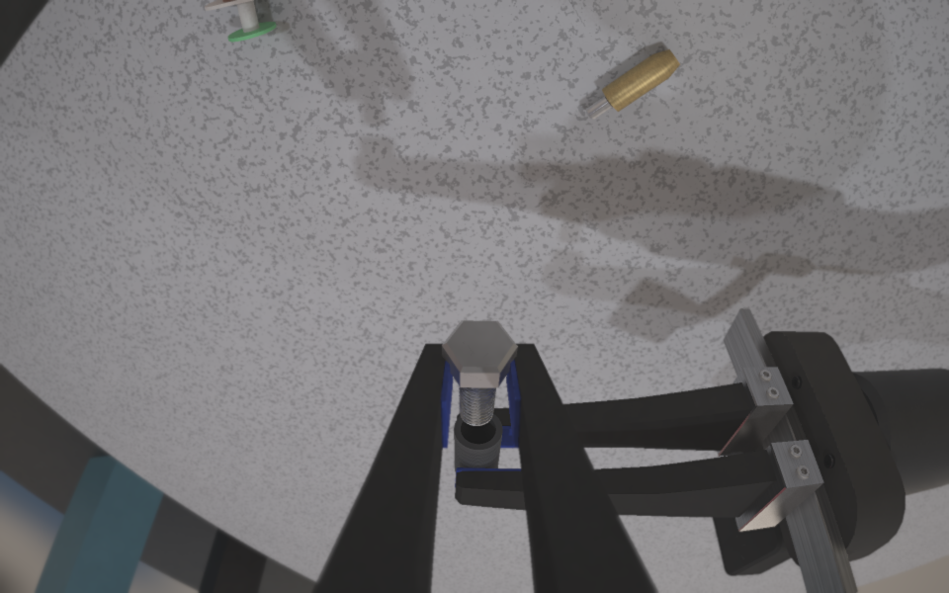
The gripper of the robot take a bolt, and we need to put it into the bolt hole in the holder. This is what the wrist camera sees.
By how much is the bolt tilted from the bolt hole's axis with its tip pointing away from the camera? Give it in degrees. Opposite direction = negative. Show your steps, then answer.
If it were straight, the bolt would be seen about 34° from end-on
It's seen about 30° from end-on
Its back end leans 34 - 30 = 4° toward the camera, so its tip points away from the camera
=> 4
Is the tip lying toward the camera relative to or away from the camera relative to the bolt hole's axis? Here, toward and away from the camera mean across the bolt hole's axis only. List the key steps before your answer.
Tip at (476, 411), bolt hole at (478, 428)
Gap along the axis ≈ 6.8 mm
Pushed straight in, it lands at (475, 424)
Its miss has a component of 4.0 px away from the camera
Scale that way ≈ 2.87 px/mm
Offset = 4.0 / 2.87 = 1.4 mm
=> away
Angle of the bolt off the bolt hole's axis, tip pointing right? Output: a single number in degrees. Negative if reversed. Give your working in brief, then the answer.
Tip at (476, 411)
30 mm back along its center line: (479, 347)
If it were straight, that would be at (479, 341)
The difference has a component of 0.4 px right
At about 4.2 px/mm, that's 0.4 / 4.2 = 0.1 mm
Its back end leans asin(0.1 / 30) = 0° that way
=> 0
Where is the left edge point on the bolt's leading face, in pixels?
(459, 410)
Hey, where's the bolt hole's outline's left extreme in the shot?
(460, 428)
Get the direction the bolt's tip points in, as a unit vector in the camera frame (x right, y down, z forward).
[-0.02, 0.68, 0.74]
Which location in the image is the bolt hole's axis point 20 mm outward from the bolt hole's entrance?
(480, 388)
